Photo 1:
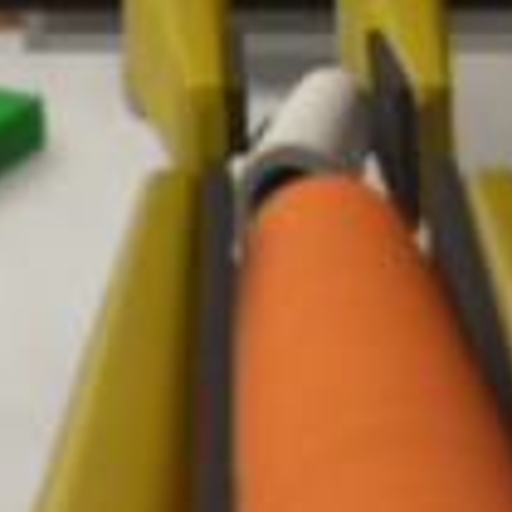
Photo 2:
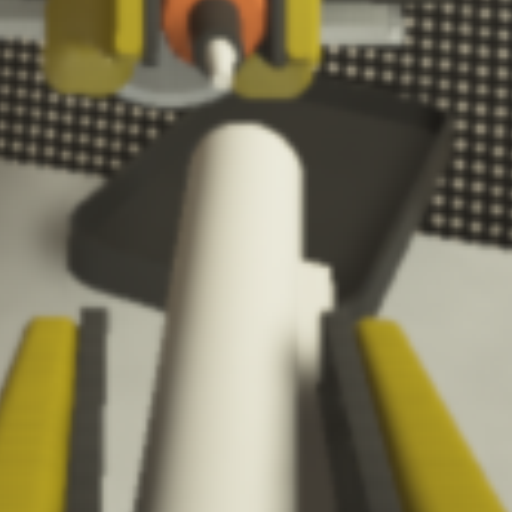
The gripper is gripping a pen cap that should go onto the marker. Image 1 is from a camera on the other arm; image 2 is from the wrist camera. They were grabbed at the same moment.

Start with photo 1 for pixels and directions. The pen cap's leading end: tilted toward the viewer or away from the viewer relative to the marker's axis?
toward
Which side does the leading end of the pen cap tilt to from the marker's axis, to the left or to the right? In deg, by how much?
left, 7.5 degrees
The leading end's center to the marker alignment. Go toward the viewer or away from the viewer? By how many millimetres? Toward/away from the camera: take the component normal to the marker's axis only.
toward, 2 mm
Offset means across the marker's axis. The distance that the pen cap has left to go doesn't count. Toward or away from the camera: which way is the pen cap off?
Away from the camera
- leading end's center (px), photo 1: (289, 215)
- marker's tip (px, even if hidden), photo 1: (316, 224)
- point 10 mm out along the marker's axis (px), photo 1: (307, 186)
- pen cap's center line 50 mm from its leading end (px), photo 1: (331, 120)
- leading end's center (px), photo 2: (245, 173)
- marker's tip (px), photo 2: (221, 80)
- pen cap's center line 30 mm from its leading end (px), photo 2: (217, 484)
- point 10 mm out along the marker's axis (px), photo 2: (229, 137)
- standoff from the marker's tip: 12 mm
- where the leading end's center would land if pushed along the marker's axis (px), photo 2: (234, 103)
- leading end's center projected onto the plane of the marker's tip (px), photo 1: (297, 265)
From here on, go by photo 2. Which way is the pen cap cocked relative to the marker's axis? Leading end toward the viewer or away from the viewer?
toward
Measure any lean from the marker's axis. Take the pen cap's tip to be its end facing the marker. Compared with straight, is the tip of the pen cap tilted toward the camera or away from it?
The tip is tilted 2.2° toward the camera.
